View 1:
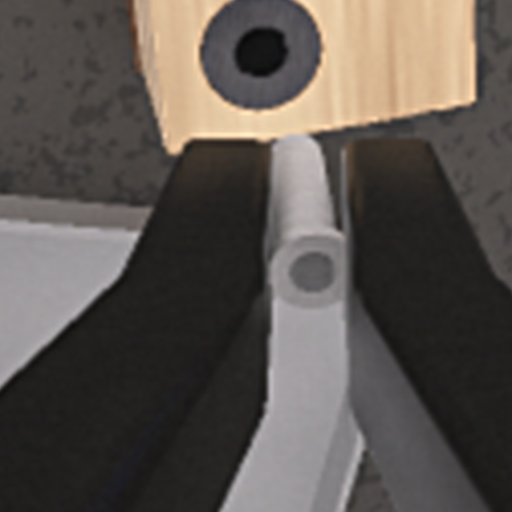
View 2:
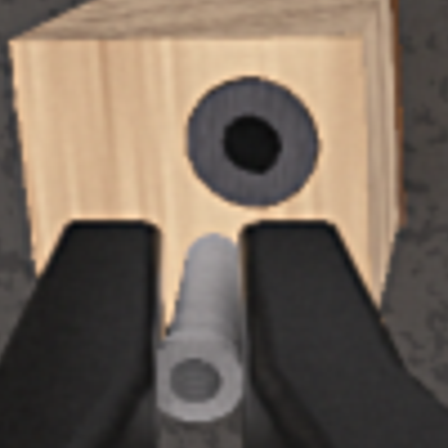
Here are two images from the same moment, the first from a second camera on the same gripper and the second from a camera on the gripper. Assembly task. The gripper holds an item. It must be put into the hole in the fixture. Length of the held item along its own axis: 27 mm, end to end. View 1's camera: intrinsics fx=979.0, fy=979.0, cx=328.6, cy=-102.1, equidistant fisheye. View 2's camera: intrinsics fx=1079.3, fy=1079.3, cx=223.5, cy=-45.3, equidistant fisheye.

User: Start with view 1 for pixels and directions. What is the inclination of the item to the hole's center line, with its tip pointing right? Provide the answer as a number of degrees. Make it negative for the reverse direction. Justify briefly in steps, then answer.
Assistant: Tip at [295, 156]
20 mm back along its center line: [308, 238]
If it were straight, that would be at [344, 233]
The difference has a component of 35.5 px left
At about 9.84 px/mm, that's 35.5 / 9.84 = 3.6 mm
Its rear end leans asin(3.6 / 20) = 10° that way, so its tip points right
Answer: 10
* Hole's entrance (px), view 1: [262, 53]
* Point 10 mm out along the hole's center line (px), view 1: [276, 73]
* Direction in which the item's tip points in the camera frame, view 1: [-0.09, -0.16, 0.98]
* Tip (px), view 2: [213, 259]
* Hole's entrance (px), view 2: [250, 145]
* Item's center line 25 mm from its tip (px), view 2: [196, 371]
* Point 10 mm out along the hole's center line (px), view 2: [234, 167]
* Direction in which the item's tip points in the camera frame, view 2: [0.05, -0.12, 0.99]
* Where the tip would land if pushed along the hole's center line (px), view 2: [282, 148]
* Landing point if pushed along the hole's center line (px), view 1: [233, 55]
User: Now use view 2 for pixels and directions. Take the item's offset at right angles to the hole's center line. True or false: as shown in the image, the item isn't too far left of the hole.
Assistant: True
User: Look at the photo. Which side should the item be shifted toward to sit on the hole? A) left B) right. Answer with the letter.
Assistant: A
